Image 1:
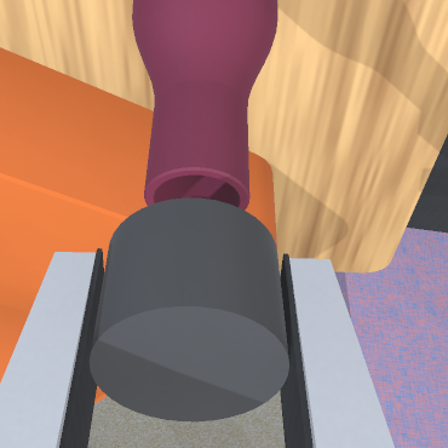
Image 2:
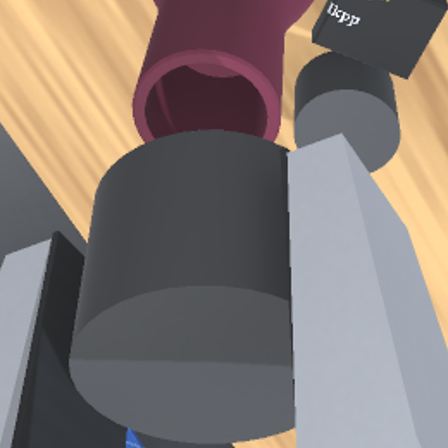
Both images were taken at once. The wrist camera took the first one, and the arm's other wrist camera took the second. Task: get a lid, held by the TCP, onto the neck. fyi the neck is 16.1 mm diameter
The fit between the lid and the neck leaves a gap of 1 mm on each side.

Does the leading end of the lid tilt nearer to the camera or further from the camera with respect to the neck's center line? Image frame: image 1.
Further
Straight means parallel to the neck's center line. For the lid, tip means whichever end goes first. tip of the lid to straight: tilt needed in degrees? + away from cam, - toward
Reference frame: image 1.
-11°
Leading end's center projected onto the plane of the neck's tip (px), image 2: (222, 138)
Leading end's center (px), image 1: (192, 256)
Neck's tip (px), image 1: (196, 200)
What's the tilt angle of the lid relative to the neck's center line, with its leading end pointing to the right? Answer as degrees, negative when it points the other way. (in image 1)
-1
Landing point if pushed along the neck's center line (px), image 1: (196, 187)
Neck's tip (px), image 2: (205, 115)
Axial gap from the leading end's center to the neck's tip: 10.7 mm
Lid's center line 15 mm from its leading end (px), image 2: (208, 366)
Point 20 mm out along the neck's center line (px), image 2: (181, 261)
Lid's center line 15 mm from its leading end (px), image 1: (189, 365)
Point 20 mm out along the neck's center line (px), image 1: (190, 338)
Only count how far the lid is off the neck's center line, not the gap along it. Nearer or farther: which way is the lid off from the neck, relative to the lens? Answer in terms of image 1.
Nearer
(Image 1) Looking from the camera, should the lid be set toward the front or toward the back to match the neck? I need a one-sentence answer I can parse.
It should be set toward the back.
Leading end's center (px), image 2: (212, 210)
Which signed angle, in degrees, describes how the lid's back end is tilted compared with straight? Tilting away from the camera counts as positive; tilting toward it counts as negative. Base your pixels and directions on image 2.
+9°
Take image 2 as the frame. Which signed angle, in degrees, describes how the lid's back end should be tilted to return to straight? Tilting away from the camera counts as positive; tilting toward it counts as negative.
-9°
